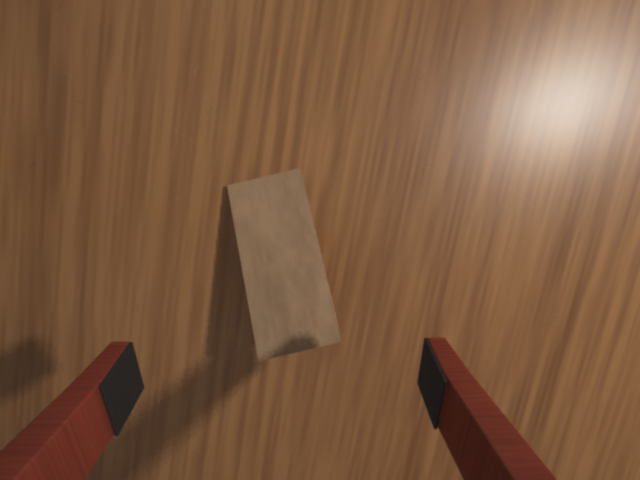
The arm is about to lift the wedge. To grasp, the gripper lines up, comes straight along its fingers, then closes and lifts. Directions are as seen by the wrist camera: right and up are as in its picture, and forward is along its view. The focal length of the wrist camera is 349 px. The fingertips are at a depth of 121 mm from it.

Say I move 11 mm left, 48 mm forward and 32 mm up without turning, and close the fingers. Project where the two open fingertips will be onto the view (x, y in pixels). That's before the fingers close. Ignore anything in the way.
[168, 261] and [369, 260]

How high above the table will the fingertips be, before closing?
27 mm

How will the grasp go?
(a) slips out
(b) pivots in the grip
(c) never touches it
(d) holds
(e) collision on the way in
a
